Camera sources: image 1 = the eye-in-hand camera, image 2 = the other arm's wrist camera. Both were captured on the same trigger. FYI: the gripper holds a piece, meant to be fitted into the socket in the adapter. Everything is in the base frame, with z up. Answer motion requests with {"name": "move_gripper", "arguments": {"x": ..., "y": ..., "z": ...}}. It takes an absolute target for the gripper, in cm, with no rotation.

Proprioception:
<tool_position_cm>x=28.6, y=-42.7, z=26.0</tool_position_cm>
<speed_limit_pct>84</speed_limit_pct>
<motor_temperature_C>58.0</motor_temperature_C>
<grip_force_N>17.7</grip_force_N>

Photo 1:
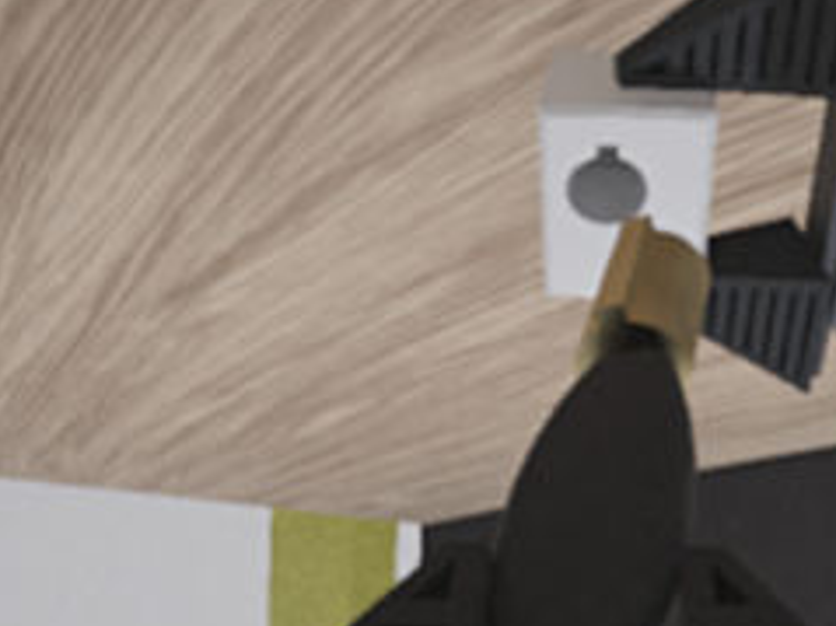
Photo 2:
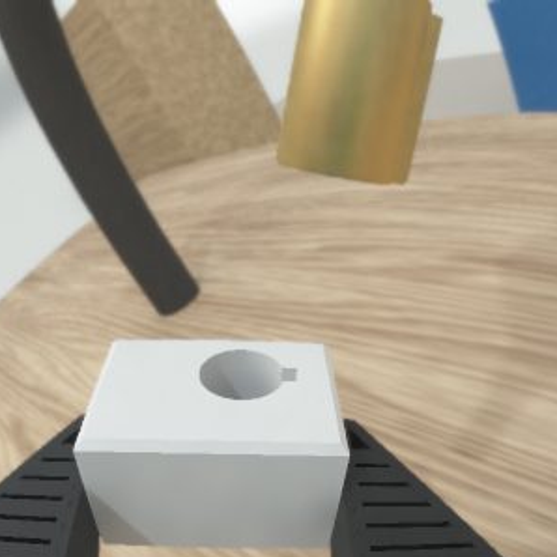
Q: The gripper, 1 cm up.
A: {"name": "move_gripper", "arguments": {"x": 28.6, "y": -42.7, "z": 27.0}}
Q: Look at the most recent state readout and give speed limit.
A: 84%
